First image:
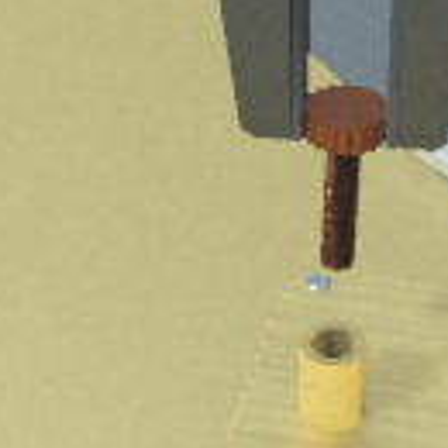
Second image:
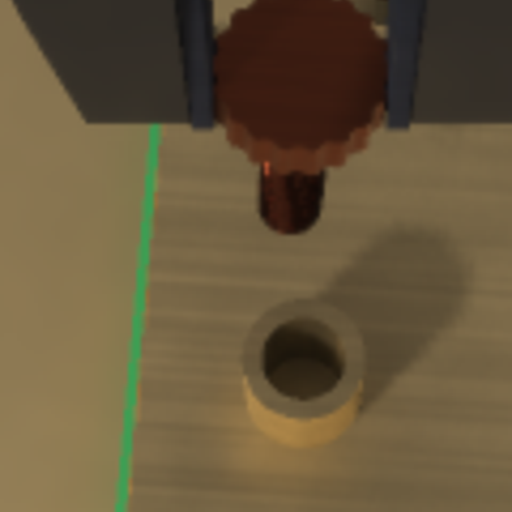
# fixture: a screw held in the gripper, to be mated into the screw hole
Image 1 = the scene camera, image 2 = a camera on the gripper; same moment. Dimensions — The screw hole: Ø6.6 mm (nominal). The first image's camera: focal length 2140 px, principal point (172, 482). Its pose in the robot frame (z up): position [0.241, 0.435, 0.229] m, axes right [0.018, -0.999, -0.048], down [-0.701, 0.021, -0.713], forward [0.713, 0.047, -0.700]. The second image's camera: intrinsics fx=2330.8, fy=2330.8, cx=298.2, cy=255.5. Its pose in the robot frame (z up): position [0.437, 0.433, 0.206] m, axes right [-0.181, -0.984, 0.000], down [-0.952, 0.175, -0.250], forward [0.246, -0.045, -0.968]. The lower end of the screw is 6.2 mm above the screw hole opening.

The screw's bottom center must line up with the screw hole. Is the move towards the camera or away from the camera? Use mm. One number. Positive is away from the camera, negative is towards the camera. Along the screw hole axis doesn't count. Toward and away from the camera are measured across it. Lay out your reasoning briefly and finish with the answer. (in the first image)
Bottom at (337, 262), screw hole at (333, 343)
Gap along the axis ≈ 6.2 mm
Pushed straight in, it lands at (336, 295)
Its miss has a component of 47.4 px away from the camera
Scale that way ≈ 4.47 px/mm
Offset = 47.4 / 4.47 = 10.6 mm
Final answer: -10.6
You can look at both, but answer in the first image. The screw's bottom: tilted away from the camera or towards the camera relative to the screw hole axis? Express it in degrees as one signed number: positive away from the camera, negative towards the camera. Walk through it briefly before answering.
If it were straight, the screw would be seen about 51° from end-on
It's seen about 56° from end-on
Its top leans 56 - 51 = 5° away from the camera, so its bottom points towards the camera
Final answer: -5
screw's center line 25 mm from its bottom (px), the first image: (346, 110)
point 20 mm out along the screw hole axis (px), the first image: (334, 232)
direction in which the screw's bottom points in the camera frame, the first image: [0.00, 0.77, 0.64]
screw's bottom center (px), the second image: (289, 206)
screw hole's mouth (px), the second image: (303, 358)
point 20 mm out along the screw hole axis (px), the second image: (304, 299)
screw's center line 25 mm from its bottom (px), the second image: (300, 72)
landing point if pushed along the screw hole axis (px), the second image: (290, 228)
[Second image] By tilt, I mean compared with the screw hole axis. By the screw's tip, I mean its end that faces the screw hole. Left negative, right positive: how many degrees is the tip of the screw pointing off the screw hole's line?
-2°
